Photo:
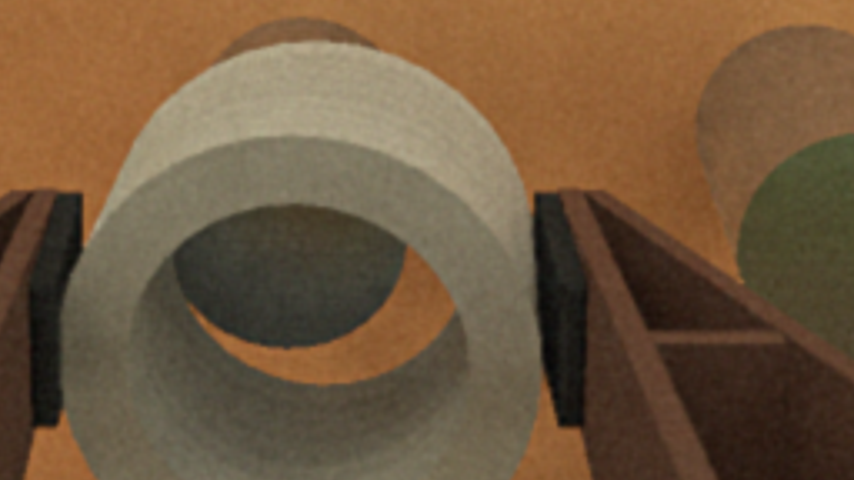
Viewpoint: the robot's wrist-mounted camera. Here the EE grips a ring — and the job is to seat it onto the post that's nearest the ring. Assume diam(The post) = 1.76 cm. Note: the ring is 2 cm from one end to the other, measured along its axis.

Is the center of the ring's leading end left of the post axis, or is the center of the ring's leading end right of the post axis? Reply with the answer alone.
Right

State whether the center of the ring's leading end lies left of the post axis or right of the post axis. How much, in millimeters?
3 mm right

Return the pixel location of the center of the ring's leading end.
(320, 244)

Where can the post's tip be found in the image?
(285, 237)

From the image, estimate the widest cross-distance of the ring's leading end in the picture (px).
424

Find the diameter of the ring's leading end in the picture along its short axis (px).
396

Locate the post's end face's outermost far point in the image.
(271, 348)

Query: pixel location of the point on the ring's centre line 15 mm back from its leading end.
(303, 331)

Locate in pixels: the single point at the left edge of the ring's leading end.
(111, 214)

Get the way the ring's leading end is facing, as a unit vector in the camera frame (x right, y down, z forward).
[0.08, -0.20, 0.98]

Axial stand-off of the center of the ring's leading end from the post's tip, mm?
1 mm

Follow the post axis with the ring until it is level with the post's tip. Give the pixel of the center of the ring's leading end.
(320, 240)

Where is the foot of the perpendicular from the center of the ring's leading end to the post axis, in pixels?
(284, 242)

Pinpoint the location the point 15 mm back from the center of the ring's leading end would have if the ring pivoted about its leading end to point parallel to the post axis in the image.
(310, 338)
